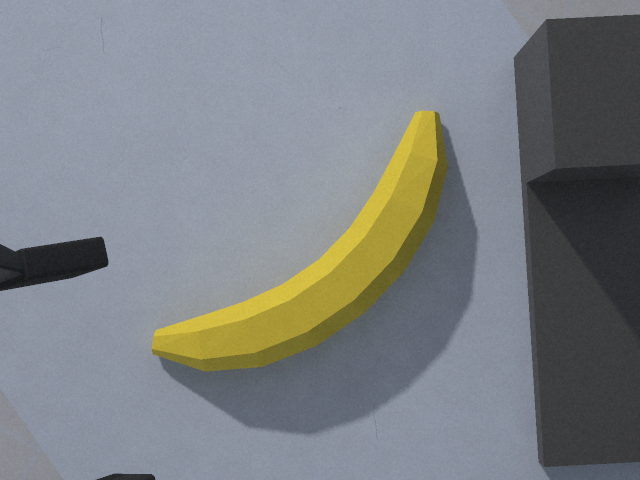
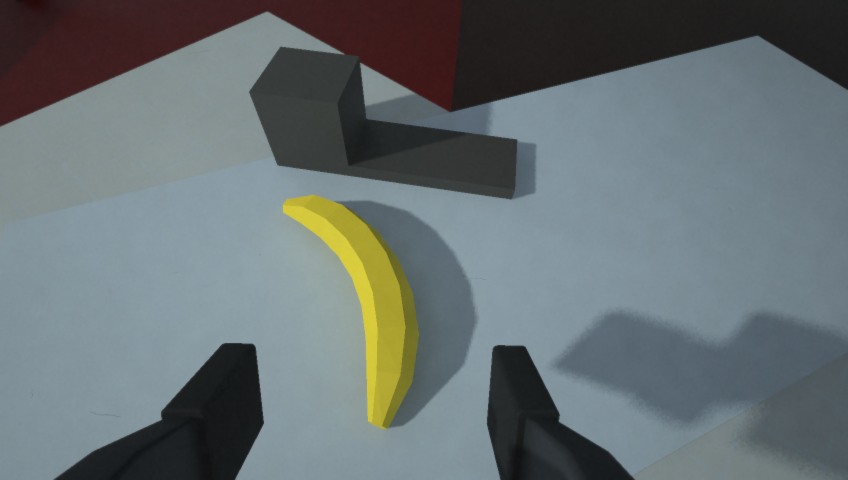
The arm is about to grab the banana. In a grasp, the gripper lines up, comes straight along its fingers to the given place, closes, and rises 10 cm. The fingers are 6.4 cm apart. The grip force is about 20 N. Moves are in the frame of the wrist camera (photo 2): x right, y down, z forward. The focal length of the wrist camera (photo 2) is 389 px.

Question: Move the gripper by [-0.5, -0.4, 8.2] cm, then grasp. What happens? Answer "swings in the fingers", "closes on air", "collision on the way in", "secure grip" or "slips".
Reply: secure grip

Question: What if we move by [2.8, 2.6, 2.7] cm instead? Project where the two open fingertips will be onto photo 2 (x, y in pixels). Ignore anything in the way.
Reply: [375, 429] and [557, 430]

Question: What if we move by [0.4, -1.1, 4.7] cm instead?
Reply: [320, 314] and [480, 316]

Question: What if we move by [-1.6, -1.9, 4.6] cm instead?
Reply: [268, 293] and [429, 295]

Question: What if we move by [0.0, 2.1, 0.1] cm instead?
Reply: [261, 460] and [488, 460]

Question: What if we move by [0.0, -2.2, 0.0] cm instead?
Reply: [260, 306] and [489, 308]

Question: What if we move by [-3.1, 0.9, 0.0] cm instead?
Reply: [148, 416] and [379, 417]
